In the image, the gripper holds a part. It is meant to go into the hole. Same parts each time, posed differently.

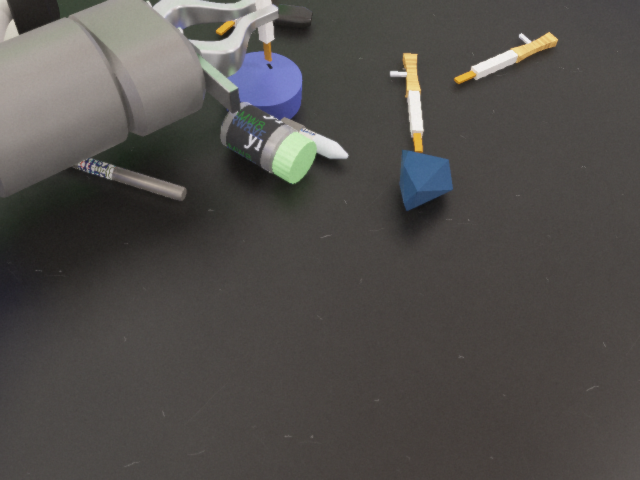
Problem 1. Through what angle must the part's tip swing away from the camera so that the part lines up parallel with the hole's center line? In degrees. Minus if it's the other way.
6
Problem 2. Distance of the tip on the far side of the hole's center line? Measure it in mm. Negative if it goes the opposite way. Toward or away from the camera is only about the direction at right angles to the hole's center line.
-0.4
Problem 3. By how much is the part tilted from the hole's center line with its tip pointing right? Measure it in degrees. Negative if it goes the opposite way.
4
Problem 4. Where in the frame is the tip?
(268,60)

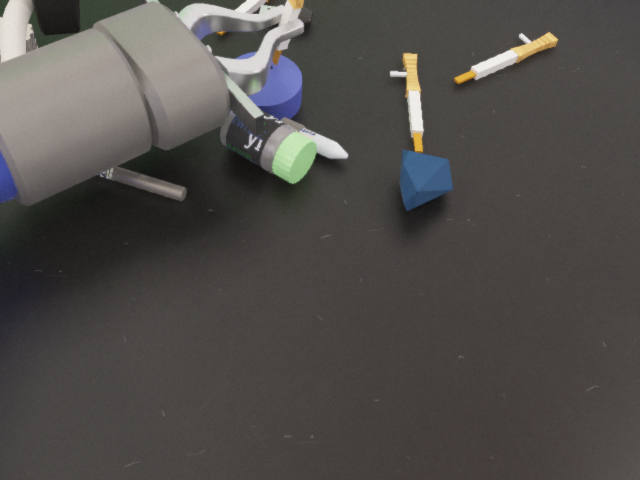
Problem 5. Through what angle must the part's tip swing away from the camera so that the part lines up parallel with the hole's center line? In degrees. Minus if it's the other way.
-5
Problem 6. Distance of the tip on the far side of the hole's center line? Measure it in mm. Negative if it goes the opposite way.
1.3
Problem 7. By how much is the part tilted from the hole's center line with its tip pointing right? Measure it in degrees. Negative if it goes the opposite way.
-13
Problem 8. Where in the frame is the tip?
(274,62)

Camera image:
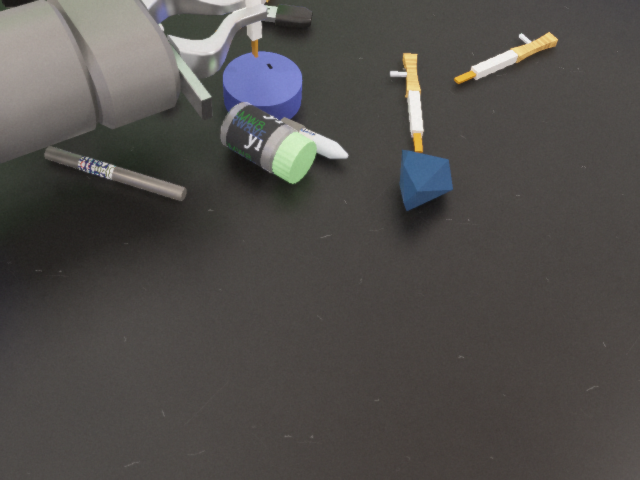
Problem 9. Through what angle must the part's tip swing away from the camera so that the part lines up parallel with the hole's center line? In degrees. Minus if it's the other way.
-1
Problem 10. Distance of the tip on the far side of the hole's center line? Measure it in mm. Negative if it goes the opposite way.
-4.6
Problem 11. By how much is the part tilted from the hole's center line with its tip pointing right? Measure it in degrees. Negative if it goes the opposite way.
1
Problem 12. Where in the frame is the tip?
(255,55)

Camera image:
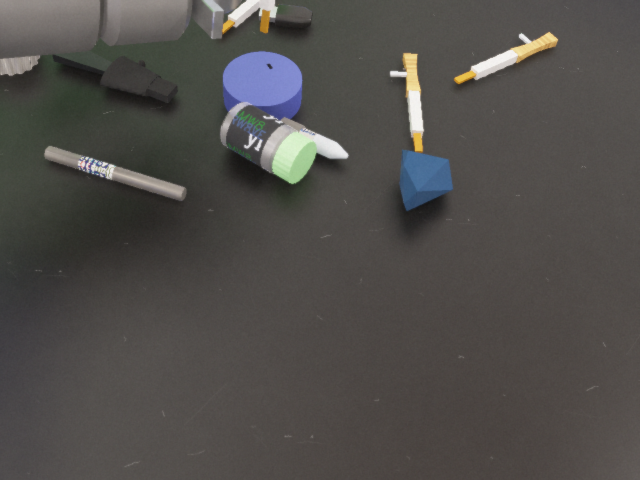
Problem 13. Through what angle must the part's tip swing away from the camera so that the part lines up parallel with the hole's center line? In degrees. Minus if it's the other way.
16
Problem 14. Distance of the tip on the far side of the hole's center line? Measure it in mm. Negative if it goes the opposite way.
-0.2
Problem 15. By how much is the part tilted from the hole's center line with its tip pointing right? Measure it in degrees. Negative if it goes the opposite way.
-6
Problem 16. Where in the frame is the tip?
(263,31)

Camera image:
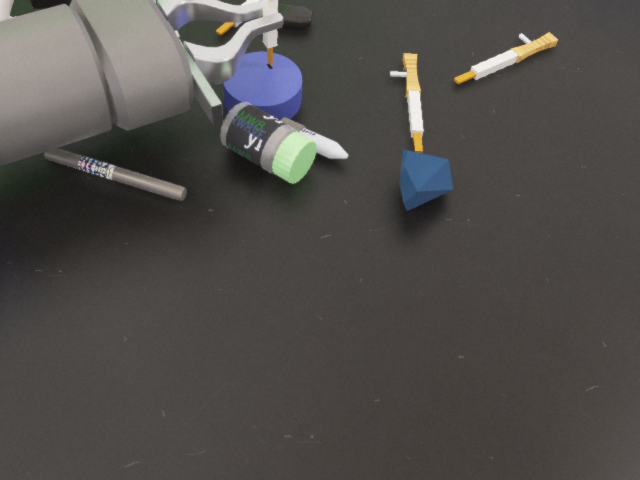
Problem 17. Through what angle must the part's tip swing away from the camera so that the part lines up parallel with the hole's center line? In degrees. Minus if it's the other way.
0
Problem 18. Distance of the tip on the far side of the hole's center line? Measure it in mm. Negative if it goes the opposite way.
0.0
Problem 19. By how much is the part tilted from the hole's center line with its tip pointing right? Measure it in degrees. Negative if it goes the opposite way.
0
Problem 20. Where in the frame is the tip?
(269,62)

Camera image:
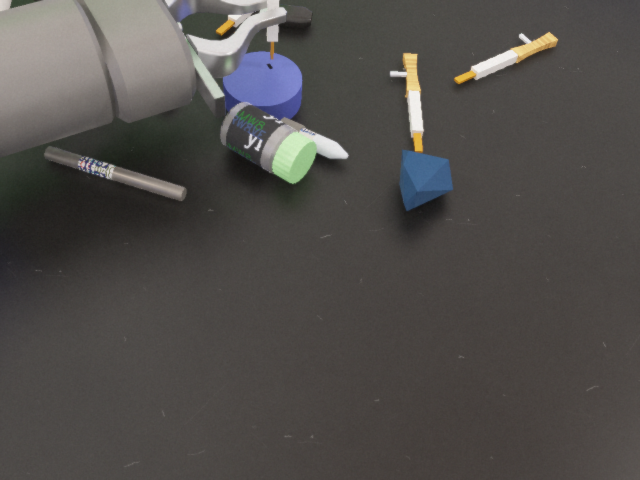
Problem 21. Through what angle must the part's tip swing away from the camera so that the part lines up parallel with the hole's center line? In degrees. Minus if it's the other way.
0
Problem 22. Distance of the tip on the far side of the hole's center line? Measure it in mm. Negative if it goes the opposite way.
0.6
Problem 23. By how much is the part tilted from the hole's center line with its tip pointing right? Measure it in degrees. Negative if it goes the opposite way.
-1
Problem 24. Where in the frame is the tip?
(271,57)

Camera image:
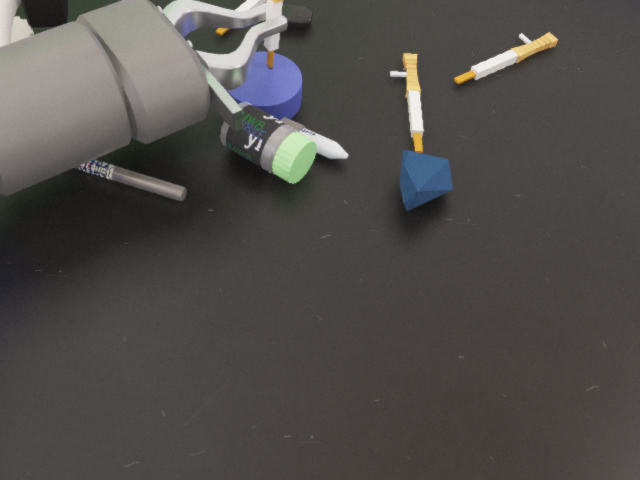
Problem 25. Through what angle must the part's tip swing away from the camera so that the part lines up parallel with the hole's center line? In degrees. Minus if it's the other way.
2
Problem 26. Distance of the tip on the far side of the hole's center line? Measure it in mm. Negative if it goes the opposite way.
0.1
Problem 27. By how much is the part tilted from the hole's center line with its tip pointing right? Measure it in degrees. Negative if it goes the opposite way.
-3
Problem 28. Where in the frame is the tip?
(269,65)

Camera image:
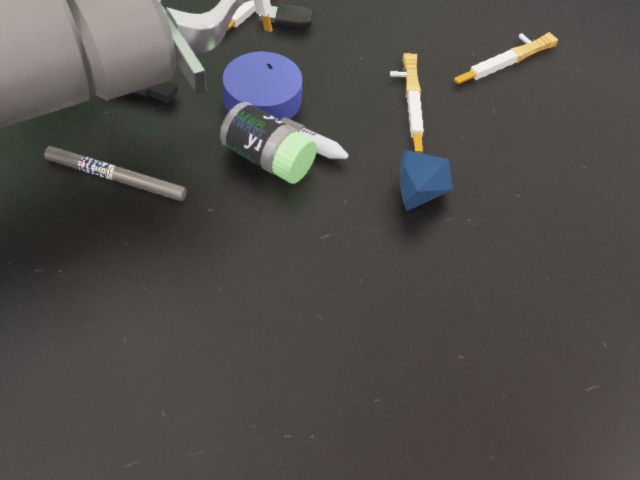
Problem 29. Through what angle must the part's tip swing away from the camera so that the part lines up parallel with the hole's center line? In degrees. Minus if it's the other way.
-6
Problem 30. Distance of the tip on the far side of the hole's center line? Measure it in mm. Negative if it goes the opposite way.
2.8
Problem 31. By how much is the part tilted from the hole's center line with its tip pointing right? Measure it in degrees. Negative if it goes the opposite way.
10
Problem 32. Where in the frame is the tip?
(268,30)
